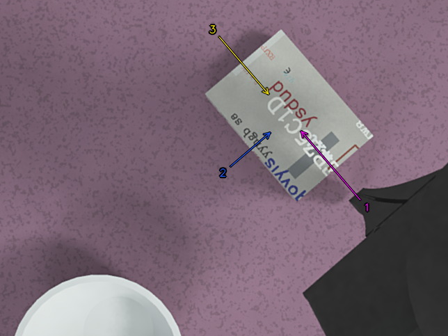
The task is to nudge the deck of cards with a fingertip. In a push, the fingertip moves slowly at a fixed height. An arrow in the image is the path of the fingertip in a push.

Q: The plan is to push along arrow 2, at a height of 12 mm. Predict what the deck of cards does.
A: It slides along with almost no turn.
